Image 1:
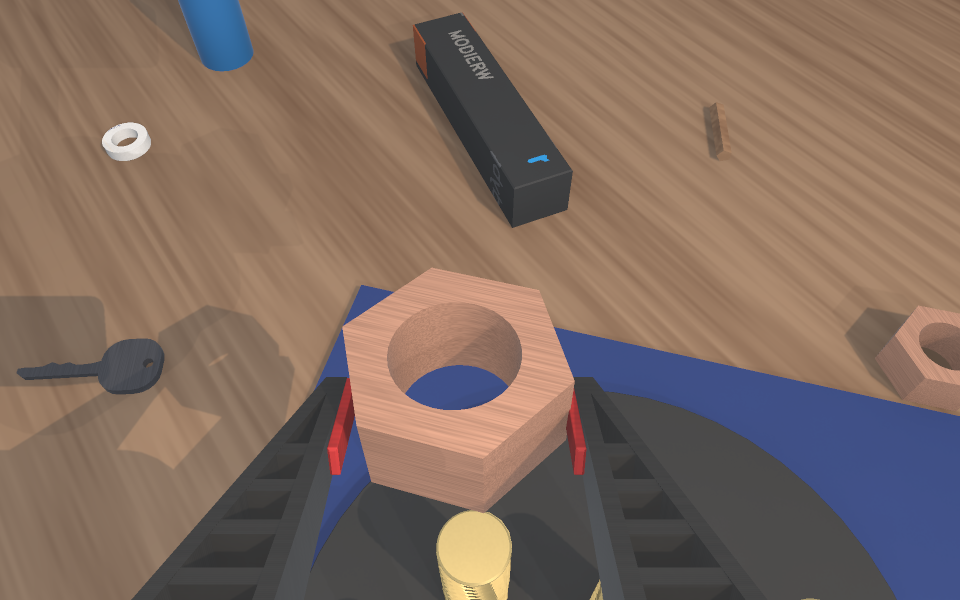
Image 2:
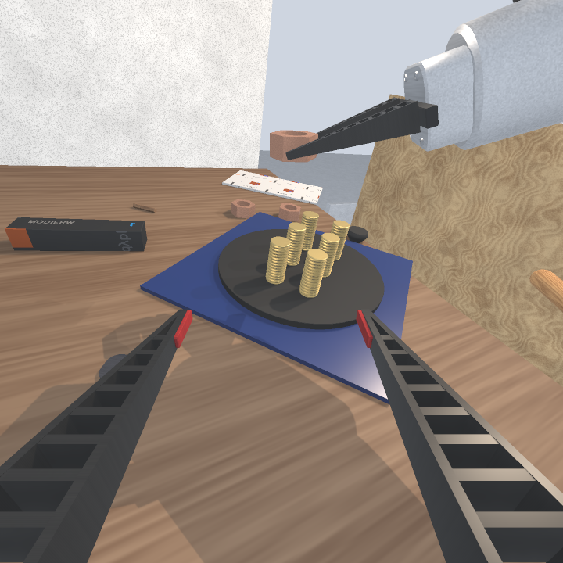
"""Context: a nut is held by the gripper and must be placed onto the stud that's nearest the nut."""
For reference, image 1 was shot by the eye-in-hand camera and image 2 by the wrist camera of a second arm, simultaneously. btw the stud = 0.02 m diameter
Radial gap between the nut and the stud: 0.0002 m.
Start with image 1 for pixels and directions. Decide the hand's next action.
Swing the nut's tail end 6° towards the camera, pivoting on its leading end. Shift the nut 1.8 mm right. Then guide it straight on.
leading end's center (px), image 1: [458, 413]
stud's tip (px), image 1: [473, 546]
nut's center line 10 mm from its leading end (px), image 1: [456, 379]
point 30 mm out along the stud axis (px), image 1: [472, 506]
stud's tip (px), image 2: [280, 241]
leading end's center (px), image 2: [293, 157]
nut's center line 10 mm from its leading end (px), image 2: [293, 143]
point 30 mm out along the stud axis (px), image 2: [285, 211]
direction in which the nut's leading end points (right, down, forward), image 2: [-0.03, 0.82, 0.57]
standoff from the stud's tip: 75.4 mm
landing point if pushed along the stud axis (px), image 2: [280, 241]
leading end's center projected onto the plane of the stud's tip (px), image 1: [466, 545]
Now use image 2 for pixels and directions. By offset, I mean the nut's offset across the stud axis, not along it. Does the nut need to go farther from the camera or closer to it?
Farther from the camera, by 1.8 mm.
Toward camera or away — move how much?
1.8 mm away from the camera.
